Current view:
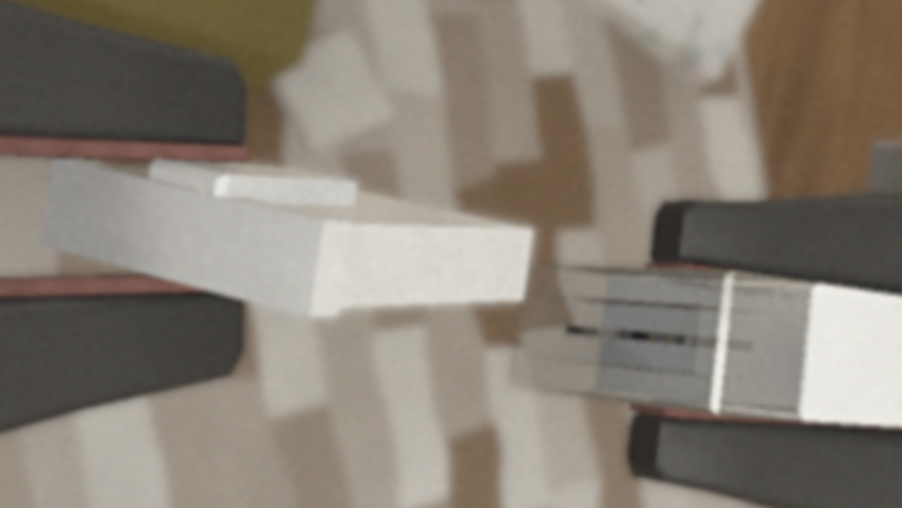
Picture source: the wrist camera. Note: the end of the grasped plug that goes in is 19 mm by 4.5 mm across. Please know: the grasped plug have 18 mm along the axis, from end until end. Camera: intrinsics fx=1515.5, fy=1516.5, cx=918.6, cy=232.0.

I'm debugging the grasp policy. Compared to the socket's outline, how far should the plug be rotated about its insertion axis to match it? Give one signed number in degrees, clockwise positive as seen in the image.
-8°

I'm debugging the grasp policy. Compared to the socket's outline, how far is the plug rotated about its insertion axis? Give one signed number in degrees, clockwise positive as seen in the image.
8°

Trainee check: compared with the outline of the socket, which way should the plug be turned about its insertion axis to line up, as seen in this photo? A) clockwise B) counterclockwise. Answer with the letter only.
B

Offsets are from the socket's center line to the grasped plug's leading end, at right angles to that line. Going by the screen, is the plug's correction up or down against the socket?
The correction is down on the screen.

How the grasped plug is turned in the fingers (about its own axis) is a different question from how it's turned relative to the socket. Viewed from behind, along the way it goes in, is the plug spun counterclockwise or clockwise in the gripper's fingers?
clockwise

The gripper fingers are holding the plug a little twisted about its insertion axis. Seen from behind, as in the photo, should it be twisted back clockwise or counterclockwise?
Counterclockwise

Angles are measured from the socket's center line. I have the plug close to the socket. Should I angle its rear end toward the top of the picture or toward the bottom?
Top

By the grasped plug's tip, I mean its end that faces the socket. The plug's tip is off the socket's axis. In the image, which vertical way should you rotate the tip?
Down

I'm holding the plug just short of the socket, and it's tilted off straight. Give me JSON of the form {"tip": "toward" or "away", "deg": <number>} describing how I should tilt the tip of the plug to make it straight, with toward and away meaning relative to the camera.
{"tip": "toward", "deg": 18}
